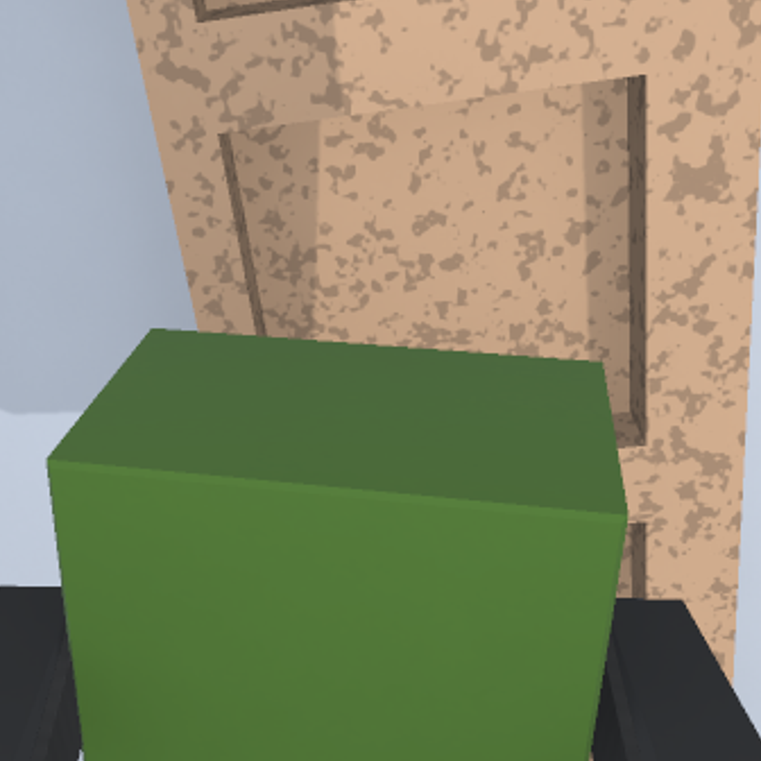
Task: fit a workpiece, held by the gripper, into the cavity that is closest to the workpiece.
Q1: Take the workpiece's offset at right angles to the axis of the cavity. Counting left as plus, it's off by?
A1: 10.9 mm
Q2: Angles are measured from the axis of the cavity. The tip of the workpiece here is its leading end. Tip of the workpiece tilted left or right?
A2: Right
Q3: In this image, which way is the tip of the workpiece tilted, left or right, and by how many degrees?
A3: Right, 7.9 degrees
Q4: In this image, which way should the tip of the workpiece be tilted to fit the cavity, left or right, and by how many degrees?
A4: Left, 7.9 degrees
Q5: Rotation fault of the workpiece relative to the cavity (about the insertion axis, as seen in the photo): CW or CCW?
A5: CW
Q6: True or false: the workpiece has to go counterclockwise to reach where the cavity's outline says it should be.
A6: True.
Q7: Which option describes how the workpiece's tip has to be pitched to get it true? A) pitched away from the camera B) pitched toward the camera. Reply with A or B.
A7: B
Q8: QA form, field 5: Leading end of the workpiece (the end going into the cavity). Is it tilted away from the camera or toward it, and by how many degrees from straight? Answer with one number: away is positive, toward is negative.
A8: 3.0°
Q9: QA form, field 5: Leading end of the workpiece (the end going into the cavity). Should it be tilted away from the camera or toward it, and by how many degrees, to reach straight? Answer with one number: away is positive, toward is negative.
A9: -3.0°
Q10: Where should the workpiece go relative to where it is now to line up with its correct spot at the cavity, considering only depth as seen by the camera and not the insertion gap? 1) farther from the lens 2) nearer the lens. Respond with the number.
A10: 2
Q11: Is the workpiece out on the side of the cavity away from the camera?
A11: Yes
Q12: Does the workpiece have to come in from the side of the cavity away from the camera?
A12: Yes
